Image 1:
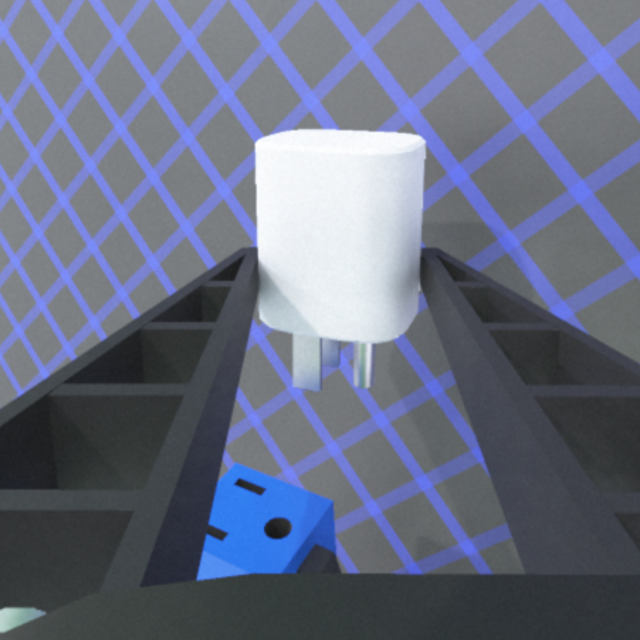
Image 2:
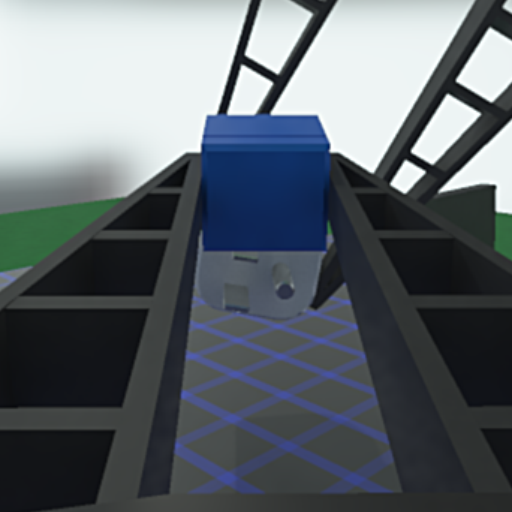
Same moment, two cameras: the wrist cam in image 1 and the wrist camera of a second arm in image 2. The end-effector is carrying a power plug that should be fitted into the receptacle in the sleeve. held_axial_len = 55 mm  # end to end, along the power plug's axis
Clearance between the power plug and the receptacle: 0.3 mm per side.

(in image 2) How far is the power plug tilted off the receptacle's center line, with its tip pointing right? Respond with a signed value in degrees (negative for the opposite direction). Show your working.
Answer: Tip at (261, 287)
20 mm back along its center line: (258, 262)
If it were straight, that would be at (259, 252)
The difference has a component of 2.2 px left
At about 3.69 px/mm, that's 2.2 / 3.69 = 0.6 mm
Its rear end leans asin(0.6 / 20) = 2° that way, so its tip points right
Answer: 2

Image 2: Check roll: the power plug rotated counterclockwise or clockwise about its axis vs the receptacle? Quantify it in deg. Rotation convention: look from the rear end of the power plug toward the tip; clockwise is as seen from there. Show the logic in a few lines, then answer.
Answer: Across its tip, its midline runs from (228, 282) to (294, 292)
Matched to the receptacle, that would run from (227, 287) to (295, 287)
So it's rolled about 10° counterclockwise
Answer: 10 degrees counterclockwise

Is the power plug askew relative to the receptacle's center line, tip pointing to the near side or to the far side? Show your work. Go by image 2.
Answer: Tip at (261, 287)
20 mm back along its center line: (258, 262)
If it were straight, that would be at (259, 252)
The difference has a component of 9.6 px to the far side
At about 3.39 px/mm, that's 9.6 / 3.39 = 2.8 mm
Its rear end leans asin(2.8 / 20) = 8° that way, so its tip points to the near side
Answer: near side

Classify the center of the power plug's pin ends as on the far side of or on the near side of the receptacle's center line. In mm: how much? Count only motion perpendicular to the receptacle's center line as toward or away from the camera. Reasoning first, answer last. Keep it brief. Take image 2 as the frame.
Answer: Image 2: tip at (261, 287), receptacle at (261, 162)
Image 1: tip at (338, 380), receptacle at (252, 517)
Let g be the gap along the axis, d the offset away from image 2's camera, and s the offset to the right in image 2
s ≈ -2.2 mm
In image 2 it looks -30.3 mm out along the axis: 0.3 g - 0.95 d - 0.02 s = -30.3
In image 1 it looks 25.2 mm out along the axis: 0.71 g + 0.5 d - 0.5 s = 25.2
Solving: g = 9.4 mm, d = 34.9 mm
Answer: 34.9 mm to the far side
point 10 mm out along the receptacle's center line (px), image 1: (247, 476)
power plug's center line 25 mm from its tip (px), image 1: (339, 276)
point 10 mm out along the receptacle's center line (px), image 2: (260, 149)
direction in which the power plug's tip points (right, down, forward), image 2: [0.03, 0.13, -0.99]
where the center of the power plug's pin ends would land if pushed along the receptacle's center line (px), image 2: (262, 306)
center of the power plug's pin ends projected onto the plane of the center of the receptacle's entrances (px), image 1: (340, 414)

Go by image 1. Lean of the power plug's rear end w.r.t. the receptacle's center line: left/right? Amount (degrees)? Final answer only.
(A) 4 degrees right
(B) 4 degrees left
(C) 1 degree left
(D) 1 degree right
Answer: A
